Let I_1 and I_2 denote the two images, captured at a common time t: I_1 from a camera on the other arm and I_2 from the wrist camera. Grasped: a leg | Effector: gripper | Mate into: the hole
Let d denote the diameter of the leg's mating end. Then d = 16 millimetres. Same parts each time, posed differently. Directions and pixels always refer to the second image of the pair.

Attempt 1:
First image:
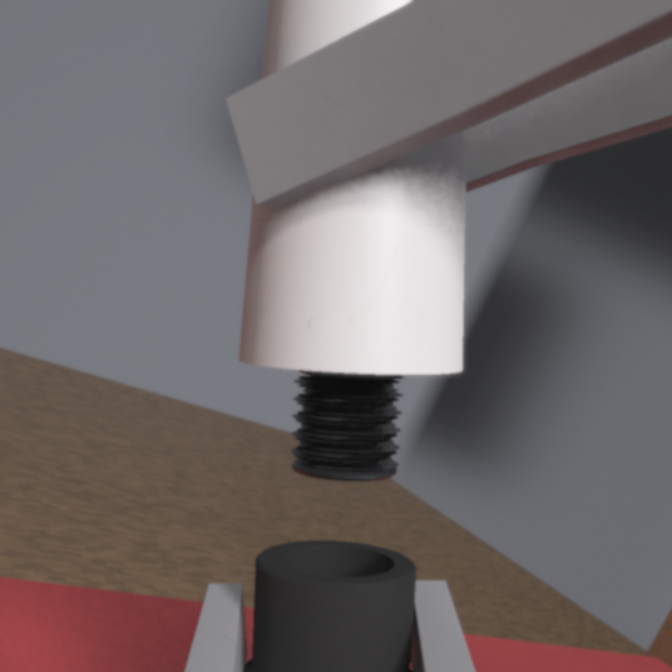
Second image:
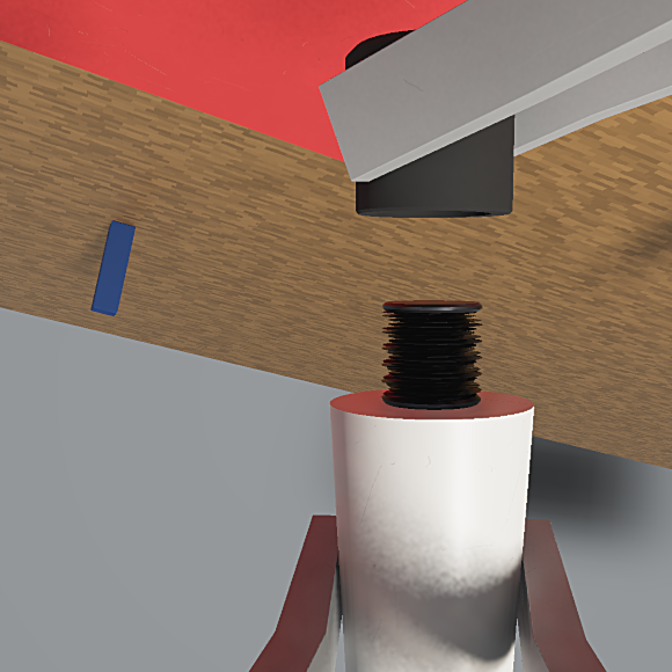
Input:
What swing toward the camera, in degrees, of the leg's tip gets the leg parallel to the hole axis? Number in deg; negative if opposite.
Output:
0
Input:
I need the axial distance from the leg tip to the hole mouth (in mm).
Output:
13.3 mm

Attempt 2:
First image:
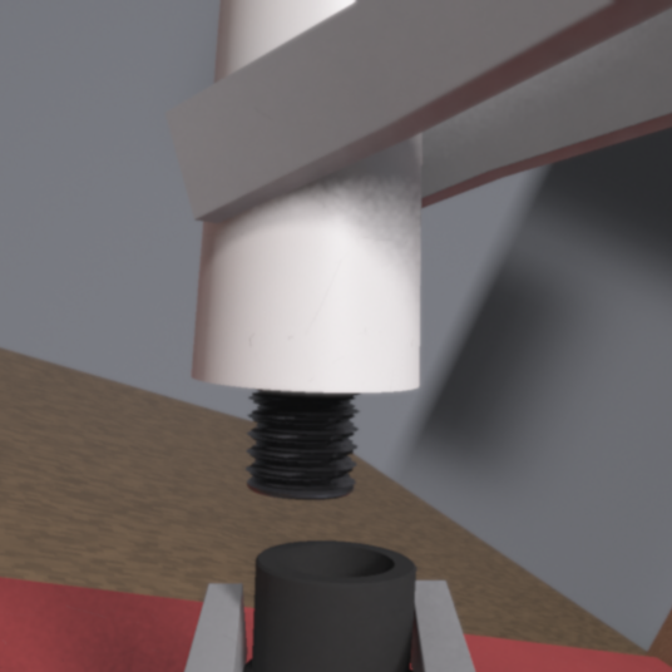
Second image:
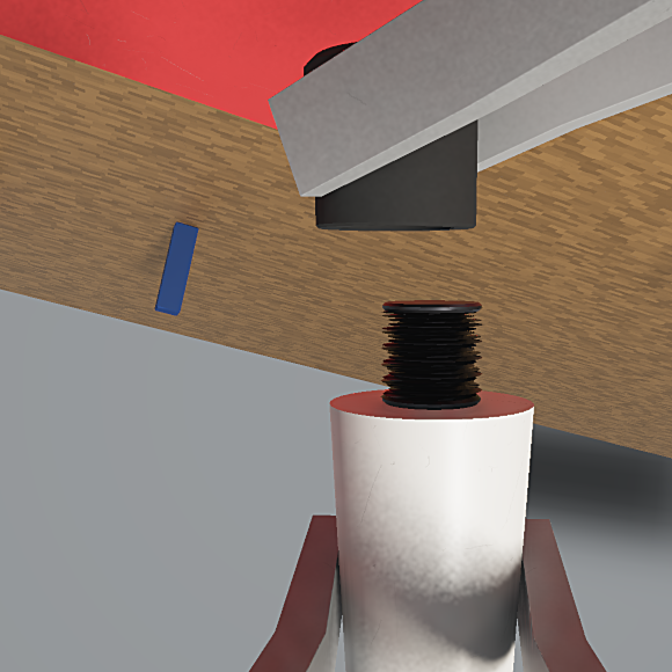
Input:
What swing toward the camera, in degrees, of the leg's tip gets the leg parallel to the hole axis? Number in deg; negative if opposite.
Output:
0
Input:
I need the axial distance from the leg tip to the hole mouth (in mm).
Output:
11.1 mm
